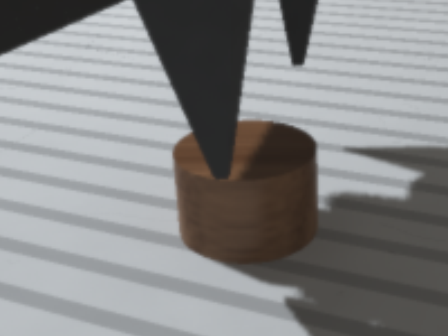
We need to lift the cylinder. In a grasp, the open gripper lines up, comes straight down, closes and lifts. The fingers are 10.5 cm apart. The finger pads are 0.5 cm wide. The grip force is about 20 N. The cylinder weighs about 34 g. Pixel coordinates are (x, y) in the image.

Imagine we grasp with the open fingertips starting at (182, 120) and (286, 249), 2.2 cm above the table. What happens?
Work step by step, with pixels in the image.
Way in: clear.
The fingers overlap it by 0.8 cm from their tips.
Width at the pads: 4.7 cm
Once gripped, the pads press on it about 10° from head-on.
Weight: about 34 g
Center of mass: (246, 187), 0.7 cm horizontally from the middle of where it's gripped
The pads can hold that.
Answer: It's held firmly, and lifts cleanly.
